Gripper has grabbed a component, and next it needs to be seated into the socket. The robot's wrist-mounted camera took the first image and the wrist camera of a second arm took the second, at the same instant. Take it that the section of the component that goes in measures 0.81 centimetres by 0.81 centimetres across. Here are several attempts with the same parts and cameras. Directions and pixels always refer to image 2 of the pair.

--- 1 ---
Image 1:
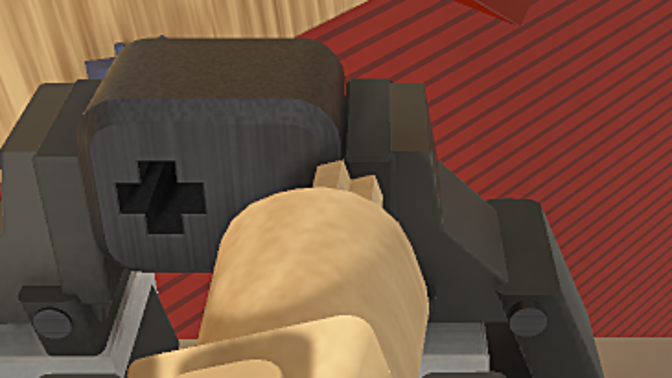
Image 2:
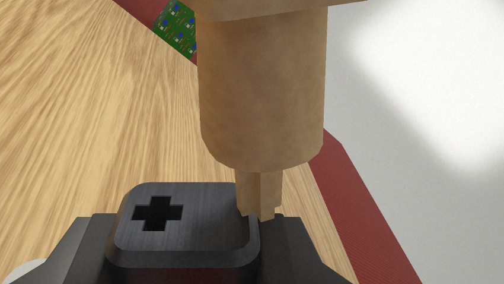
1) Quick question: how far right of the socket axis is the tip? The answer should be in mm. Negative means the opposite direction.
19.7
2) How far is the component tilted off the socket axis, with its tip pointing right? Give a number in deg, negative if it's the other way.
4.0

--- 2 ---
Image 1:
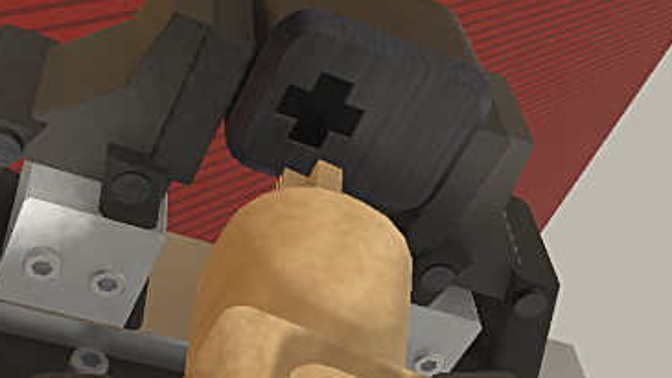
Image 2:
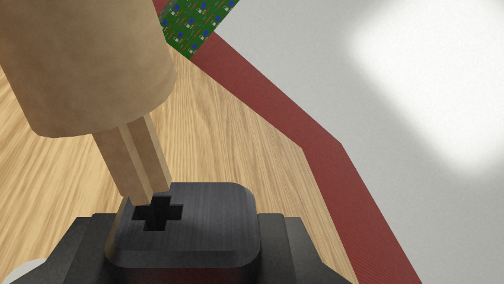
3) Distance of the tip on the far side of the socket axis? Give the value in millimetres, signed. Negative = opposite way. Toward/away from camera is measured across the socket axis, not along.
-4.2
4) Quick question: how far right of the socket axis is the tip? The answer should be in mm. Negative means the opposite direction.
-1.0
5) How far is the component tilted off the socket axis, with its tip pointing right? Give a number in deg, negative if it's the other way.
9.5
